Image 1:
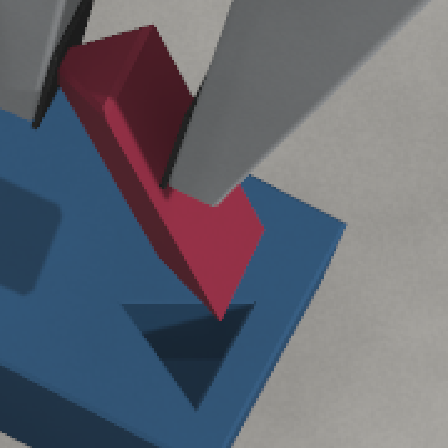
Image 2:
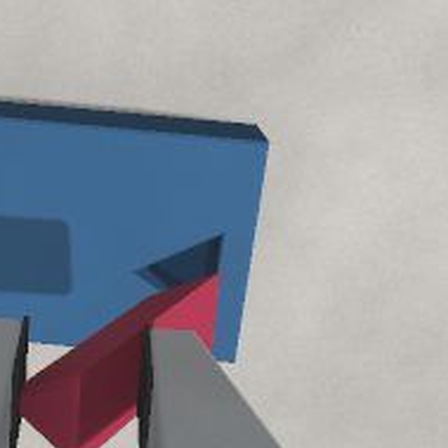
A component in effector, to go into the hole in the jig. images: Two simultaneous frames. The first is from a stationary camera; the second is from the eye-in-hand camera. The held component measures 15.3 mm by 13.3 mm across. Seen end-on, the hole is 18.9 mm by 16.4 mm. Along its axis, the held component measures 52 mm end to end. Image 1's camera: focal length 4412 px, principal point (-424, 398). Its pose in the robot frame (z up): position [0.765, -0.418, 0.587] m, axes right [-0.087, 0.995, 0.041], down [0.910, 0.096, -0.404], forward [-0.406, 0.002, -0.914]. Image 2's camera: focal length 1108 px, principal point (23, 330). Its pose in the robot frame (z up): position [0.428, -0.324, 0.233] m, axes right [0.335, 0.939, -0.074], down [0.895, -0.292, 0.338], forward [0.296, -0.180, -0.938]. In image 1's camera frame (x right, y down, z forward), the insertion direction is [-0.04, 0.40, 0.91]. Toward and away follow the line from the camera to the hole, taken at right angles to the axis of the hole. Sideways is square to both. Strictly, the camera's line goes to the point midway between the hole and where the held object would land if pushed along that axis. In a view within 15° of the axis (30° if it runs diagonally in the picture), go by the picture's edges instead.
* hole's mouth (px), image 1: (189, 337)
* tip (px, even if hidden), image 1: (216, 272)
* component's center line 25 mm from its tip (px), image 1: (161, 174)
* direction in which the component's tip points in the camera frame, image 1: [0.41, 0.50, 0.76]
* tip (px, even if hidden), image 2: (195, 304)
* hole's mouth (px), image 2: (187, 278)
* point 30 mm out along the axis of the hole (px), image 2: (198, 329)
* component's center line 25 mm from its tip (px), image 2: (132, 352)
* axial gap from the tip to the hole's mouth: 19.6 mm
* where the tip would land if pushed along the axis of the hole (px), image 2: (188, 273)
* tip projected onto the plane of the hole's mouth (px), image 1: (192, 331)
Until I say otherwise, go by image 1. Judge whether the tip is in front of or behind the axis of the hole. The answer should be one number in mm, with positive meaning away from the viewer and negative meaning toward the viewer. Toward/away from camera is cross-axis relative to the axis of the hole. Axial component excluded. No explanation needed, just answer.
0.9
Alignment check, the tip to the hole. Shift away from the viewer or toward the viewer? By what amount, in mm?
0.9 mm toward
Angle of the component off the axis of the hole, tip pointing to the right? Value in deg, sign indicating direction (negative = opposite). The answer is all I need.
28
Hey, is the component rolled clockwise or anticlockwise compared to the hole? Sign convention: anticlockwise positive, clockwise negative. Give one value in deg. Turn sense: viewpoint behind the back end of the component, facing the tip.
2
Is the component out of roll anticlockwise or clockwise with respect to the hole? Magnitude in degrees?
2° anticlockwise
